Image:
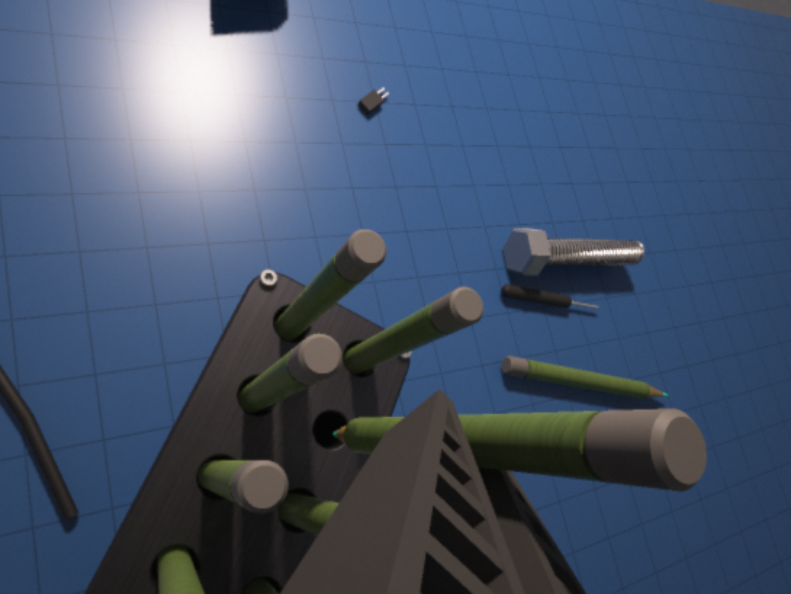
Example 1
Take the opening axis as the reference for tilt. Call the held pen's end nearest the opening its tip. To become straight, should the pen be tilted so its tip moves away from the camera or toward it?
It should be tilted so its tip moves away from the camera.
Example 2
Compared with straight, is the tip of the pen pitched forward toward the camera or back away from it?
The tip is pitched forward toward the camera.
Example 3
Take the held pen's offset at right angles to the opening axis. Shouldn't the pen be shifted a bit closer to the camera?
No
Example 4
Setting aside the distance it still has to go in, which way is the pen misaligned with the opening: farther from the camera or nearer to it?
Nearer
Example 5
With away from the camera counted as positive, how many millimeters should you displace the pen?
5 mm
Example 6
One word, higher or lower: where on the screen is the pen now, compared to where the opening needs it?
lower
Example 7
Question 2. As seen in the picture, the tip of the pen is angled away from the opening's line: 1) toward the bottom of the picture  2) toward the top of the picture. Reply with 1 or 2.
2
